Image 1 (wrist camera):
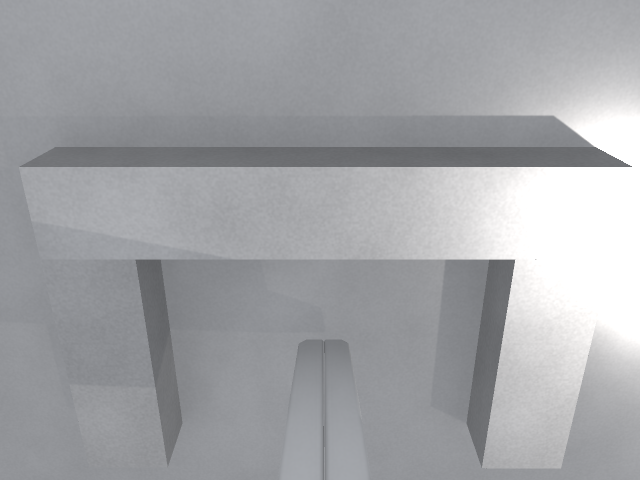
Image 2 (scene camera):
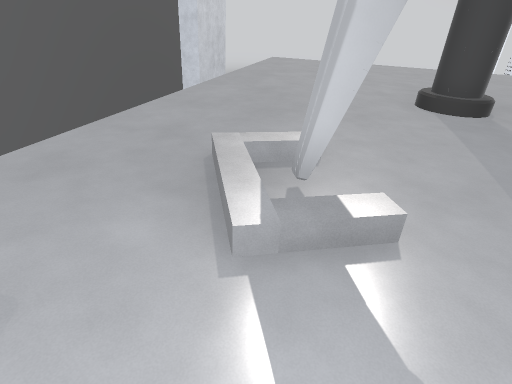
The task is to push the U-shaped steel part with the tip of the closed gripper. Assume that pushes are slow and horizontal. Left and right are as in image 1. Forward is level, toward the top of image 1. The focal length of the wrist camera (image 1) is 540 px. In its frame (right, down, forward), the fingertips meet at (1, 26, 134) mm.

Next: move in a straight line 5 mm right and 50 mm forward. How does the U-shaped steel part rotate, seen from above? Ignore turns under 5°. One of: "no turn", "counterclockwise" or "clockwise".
no turn
